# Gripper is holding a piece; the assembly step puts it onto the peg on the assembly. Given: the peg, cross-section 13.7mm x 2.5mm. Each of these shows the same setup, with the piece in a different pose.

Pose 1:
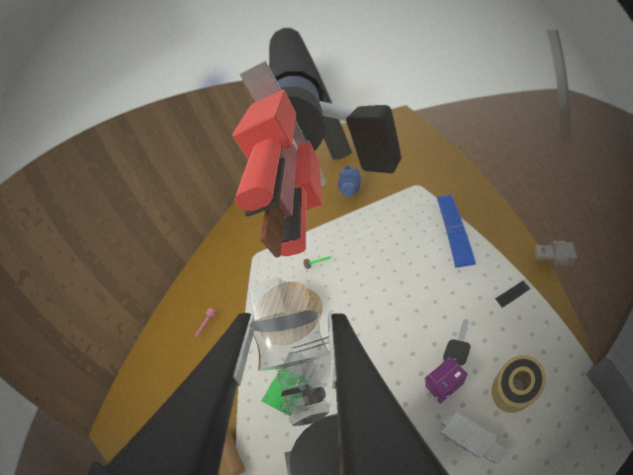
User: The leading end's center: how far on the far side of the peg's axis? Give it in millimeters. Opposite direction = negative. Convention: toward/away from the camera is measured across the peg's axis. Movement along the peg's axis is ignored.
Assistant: 7.3
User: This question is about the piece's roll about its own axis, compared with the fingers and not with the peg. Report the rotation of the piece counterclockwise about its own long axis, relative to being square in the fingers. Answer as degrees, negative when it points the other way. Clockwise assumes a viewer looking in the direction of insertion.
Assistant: 21
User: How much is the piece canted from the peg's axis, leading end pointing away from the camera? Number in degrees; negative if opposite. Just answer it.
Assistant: -6
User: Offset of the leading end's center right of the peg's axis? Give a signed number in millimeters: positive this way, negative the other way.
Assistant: 4.8
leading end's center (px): [277, 290]
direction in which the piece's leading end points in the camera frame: [-0.26, -0.82, 0.52]

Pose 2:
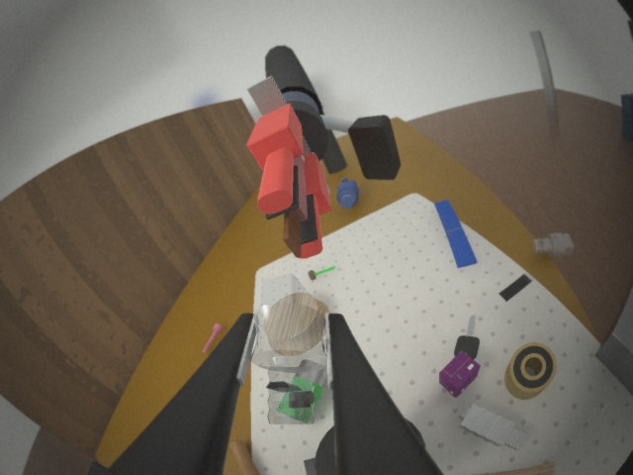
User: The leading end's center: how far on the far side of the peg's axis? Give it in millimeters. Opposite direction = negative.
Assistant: 7.2
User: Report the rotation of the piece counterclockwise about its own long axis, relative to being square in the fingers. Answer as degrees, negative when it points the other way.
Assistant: 21
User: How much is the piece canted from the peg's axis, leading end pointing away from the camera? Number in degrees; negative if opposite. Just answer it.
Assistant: 0
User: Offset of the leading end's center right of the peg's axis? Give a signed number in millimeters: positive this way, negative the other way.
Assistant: -1.0
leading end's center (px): [290, 292]
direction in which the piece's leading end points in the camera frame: [-0.04, -0.70, 0.71]

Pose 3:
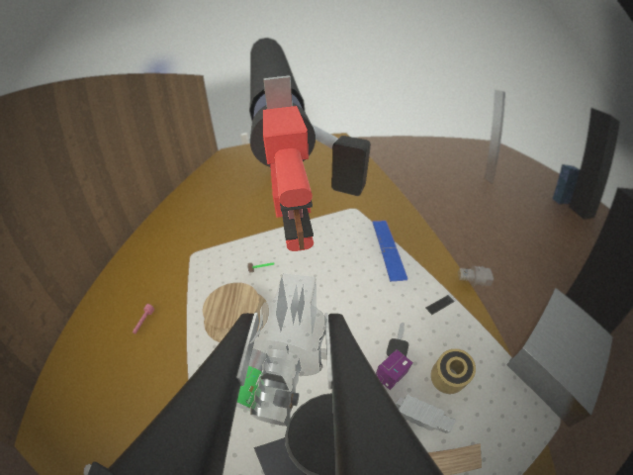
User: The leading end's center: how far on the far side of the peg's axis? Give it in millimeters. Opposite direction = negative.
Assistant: -1.7
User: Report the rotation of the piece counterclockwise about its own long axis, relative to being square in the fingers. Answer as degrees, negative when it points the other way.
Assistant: 0
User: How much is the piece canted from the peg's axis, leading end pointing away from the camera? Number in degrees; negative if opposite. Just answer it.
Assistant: 9
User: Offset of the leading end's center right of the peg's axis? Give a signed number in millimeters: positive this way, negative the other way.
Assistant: -4.6
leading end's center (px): [300, 293]
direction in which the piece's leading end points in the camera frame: [0.17, -0.63, 0.76]

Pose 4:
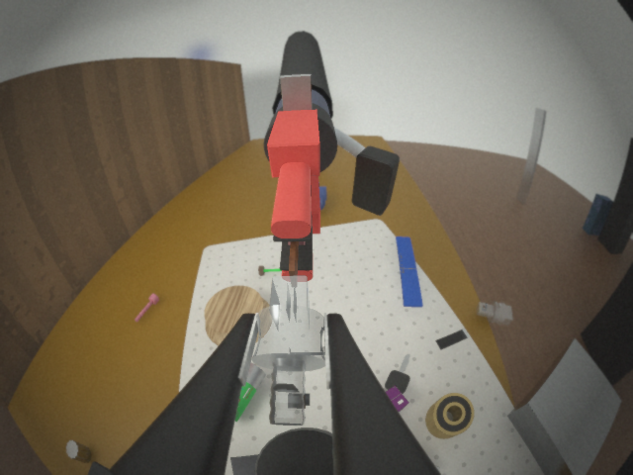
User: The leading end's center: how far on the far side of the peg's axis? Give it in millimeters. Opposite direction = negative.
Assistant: 0.0
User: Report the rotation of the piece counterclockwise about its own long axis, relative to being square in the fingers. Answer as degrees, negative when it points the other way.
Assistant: 0
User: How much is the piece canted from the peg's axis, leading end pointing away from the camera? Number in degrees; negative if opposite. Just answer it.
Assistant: 0
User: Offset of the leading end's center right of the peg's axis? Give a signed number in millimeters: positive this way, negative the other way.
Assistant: 0.0
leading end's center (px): [292, 291]
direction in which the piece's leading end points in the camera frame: [0.00, -0.74, 0.67]

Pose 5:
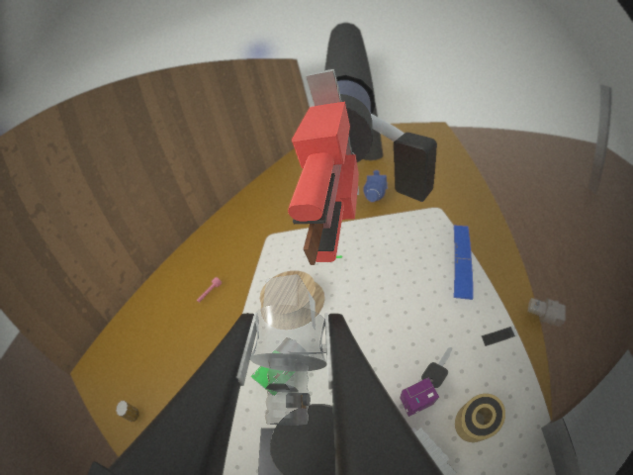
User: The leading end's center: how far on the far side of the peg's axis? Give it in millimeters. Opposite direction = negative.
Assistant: -5.9
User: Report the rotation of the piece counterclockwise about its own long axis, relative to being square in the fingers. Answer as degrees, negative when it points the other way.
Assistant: 14
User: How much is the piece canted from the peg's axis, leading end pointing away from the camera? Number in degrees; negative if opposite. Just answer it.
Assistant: 5
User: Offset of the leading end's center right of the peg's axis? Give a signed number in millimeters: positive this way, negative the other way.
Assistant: -3.7
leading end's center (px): [292, 291]
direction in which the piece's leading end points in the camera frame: [0.00, -0.74, 0.67]

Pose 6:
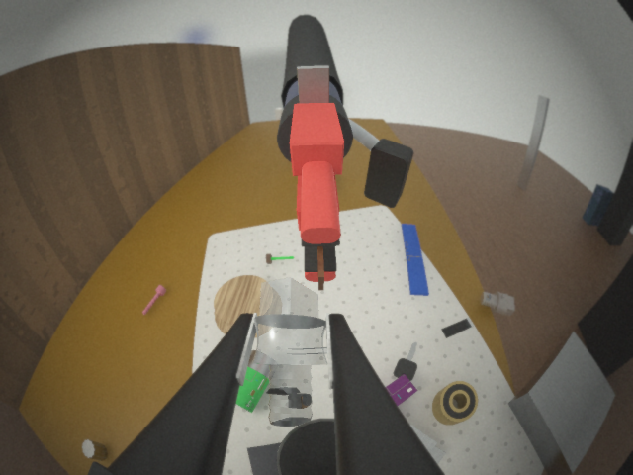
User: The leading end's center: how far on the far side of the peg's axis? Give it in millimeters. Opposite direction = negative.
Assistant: -4.8
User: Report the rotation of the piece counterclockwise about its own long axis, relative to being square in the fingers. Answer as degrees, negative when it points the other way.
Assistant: 24
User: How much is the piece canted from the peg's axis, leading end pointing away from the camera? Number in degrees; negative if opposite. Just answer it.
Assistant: -7
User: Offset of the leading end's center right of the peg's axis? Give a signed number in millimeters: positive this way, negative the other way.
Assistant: -12.8
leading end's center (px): [291, 288]
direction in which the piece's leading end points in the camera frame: [-0.01, -0.86, 0.51]

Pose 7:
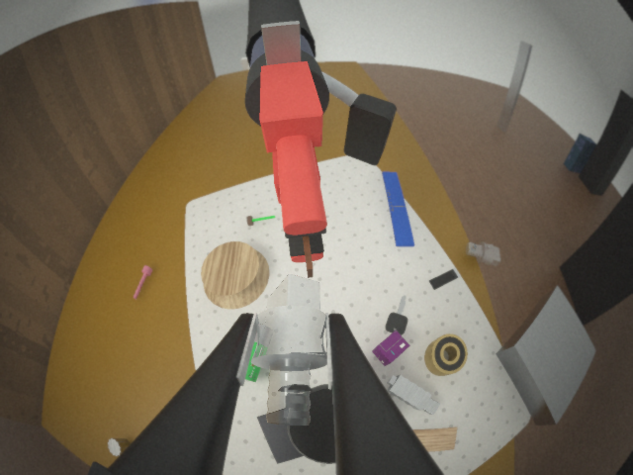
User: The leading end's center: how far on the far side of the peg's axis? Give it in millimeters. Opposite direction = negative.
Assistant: 1.7
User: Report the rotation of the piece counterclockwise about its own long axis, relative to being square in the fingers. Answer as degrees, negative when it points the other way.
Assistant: -30
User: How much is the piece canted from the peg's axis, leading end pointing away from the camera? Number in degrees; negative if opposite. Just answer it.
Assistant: 18
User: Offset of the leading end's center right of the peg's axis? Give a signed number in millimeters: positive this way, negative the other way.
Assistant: -8.7
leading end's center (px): [291, 291]
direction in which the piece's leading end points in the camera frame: [0.00, -0.74, 0.67]

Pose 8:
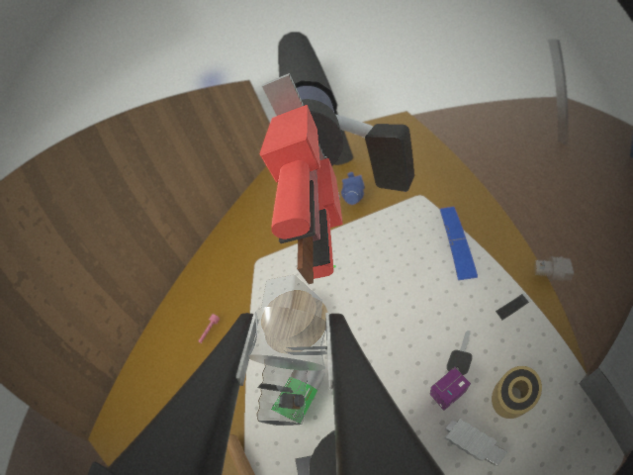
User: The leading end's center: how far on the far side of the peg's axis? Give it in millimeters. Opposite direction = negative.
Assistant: -0.6
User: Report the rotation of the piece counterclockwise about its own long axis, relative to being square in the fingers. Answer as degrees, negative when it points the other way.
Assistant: 26
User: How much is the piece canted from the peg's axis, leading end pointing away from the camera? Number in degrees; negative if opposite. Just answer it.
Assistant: -3
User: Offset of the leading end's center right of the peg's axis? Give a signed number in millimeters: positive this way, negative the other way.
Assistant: -4.0
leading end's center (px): [295, 290]
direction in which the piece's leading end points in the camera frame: [0.08, -0.78, 0.62]
